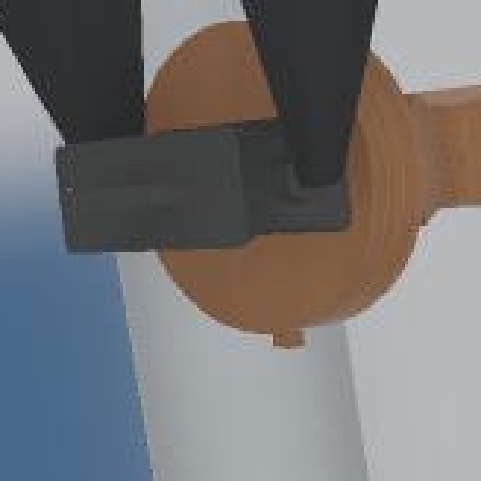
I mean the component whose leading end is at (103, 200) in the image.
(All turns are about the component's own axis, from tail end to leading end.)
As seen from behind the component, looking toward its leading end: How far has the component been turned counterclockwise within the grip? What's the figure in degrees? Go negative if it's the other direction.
5
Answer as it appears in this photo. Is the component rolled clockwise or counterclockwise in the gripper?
Clockwise
